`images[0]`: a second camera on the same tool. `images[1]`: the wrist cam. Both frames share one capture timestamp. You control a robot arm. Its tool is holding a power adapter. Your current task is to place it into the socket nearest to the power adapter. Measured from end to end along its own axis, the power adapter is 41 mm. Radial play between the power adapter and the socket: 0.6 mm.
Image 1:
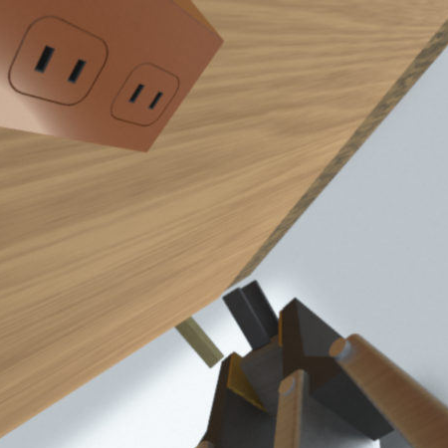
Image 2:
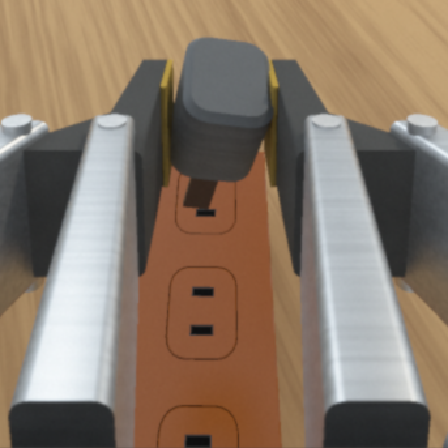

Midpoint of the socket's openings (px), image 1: [61, 65]
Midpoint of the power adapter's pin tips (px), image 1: [239, 287]
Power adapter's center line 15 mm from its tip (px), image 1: [263, 330]
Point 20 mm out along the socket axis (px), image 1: [104, 116]
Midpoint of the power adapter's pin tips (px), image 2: [196, 182]
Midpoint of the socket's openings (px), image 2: [202, 310]
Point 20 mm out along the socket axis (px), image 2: [201, 285]
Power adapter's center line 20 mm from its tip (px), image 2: [211, 134]
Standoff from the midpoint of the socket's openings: 88 mm
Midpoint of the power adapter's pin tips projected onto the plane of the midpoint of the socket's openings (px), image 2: [203, 321]
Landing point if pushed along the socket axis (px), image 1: [51, 63]

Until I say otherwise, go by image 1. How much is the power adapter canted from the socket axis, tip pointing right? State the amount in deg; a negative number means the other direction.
10

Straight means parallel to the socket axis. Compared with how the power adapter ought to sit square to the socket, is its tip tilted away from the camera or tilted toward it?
Toward it

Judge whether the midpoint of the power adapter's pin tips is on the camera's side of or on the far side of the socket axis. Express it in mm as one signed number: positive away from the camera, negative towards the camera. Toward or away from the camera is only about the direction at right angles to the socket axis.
-3

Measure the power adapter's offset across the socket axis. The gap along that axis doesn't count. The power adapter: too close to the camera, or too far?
Too close
